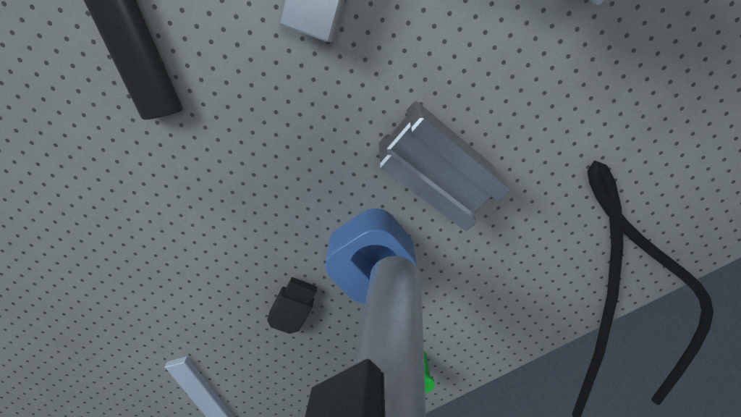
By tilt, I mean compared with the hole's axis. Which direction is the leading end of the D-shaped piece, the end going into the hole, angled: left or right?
right

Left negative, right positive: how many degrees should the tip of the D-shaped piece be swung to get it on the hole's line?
-5.4°

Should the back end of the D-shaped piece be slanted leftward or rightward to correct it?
It should be slanted rightward.

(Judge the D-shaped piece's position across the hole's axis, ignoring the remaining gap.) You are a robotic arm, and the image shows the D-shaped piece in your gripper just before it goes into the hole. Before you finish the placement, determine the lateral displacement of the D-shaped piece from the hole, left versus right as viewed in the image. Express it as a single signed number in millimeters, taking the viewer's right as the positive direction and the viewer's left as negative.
+10.0 mm

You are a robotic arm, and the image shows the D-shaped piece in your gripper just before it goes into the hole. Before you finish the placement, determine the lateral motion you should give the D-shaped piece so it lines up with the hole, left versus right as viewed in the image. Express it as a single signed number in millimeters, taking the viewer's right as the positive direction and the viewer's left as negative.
-10.0 mm

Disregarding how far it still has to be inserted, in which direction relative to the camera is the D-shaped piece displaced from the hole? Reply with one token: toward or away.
toward

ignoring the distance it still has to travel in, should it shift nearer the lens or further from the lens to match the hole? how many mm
further from the lens, 9.1 mm

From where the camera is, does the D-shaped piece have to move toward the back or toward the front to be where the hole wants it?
back

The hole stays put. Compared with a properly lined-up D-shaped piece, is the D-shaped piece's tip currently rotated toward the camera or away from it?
The tip is rotated 7.0° away from the camera.
